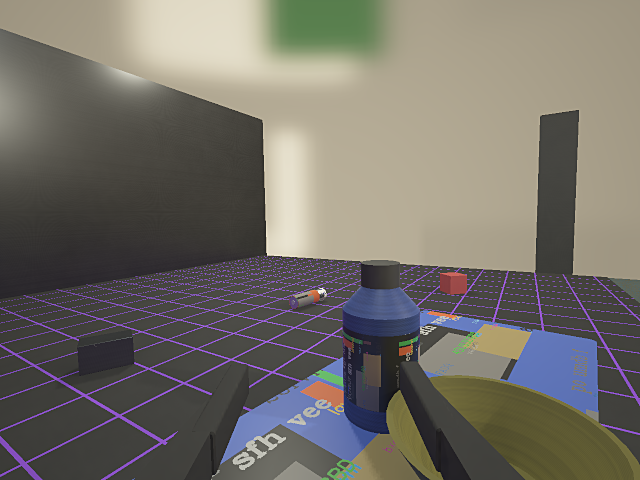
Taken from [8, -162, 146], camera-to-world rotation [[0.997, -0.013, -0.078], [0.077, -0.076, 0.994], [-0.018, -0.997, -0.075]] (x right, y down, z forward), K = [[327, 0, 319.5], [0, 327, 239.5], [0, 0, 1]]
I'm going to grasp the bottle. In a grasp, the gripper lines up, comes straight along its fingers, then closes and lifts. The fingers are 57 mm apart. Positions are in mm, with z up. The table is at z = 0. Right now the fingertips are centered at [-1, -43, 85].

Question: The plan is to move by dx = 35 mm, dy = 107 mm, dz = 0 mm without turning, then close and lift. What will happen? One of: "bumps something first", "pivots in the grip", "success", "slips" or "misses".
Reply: slips

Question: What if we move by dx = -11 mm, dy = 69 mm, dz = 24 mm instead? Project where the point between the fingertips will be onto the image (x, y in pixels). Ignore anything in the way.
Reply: [311, 280]

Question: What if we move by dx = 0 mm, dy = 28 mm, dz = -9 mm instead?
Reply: [328, 367]

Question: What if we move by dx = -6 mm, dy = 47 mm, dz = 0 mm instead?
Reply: [319, 333]

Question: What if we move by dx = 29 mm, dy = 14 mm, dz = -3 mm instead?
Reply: [396, 371]
